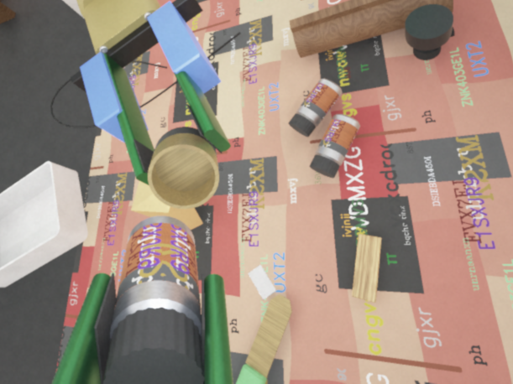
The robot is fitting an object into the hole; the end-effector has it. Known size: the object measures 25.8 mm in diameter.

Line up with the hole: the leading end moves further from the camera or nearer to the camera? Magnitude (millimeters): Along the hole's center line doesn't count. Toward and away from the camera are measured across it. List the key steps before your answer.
Leading end at [161, 241], hole at [183, 177]
Gap along the axis ≈ 22.0 mm
Pushed straight in, it lands at [166, 211]
Its miss has a component of 35.4 px further from the camera
Scale that way ≈ 2.01 px/mm
Offset = 35.4 / 2.01 = 17.6 mm
=> 17.6 mm nearer

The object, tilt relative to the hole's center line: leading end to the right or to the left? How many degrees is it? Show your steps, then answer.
Leading end at [161, 241]
50 mm back along its center line: [155, 359]
If it were straight, that would be at [142, 359]
The difference has a component of 13.0 px to the right
At about 3.85 px/mm, that's 13.0 / 3.85 = 3.4 mm
Its tail end leans asin(3.4 / 50) = 4° that way, so its leading end points to the left
=> 4 degrees left

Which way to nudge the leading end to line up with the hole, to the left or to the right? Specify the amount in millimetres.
5.5 mm right
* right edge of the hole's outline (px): [214, 181]
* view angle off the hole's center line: 27 degrees
